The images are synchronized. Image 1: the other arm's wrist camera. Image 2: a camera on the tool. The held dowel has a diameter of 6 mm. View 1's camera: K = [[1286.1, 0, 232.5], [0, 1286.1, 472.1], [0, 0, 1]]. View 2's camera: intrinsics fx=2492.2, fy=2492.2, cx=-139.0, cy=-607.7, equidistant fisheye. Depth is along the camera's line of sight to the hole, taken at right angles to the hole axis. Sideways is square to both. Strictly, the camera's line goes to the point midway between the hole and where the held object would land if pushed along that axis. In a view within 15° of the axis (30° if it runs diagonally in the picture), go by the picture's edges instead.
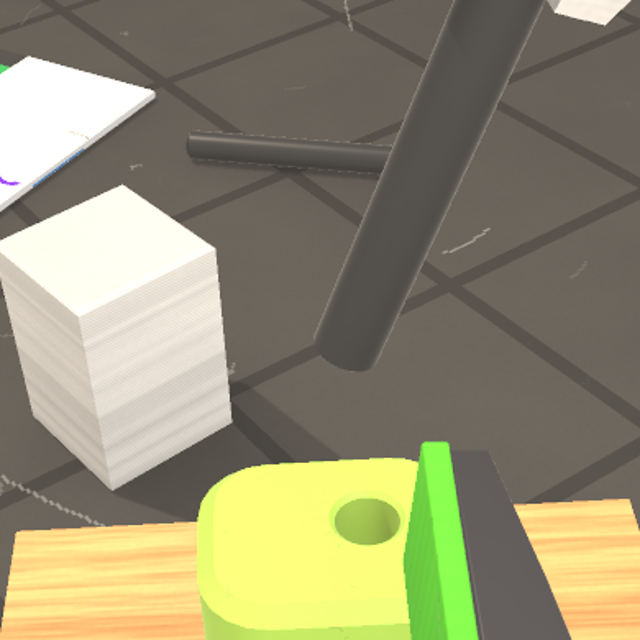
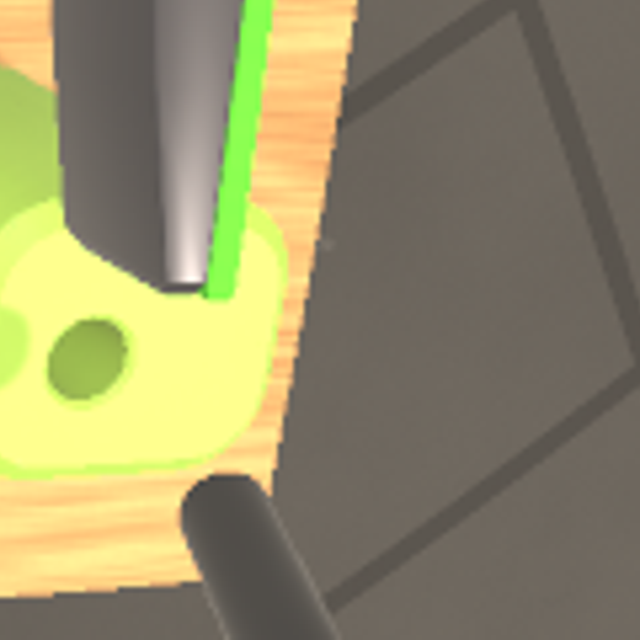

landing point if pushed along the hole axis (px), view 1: [344, 486]
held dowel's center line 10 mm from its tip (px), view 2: [251, 572]
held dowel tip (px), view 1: [343, 354]

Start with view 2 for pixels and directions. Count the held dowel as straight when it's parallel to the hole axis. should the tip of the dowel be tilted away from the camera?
no

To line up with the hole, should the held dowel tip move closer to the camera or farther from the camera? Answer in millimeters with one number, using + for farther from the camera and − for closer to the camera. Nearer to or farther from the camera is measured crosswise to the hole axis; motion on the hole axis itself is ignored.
-4.0

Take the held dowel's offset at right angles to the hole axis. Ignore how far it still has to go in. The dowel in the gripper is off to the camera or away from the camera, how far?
Away from the camera, 4.0 mm.
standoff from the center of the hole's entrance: 16.5 mm
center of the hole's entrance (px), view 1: [367, 517]
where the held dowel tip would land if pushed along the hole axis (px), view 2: [104, 418]
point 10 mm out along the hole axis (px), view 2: [160, 414]
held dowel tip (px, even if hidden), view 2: [222, 509]

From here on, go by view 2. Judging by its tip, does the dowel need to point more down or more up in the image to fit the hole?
down
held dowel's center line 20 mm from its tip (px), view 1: [428, 161]
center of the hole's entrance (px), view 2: [90, 362]
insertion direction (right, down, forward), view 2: [-0.38, -0.01, 0.92]
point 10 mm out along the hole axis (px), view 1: [367, 440]

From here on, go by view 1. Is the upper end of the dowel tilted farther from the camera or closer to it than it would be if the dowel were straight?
farther

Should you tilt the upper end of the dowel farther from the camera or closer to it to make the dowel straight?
closer
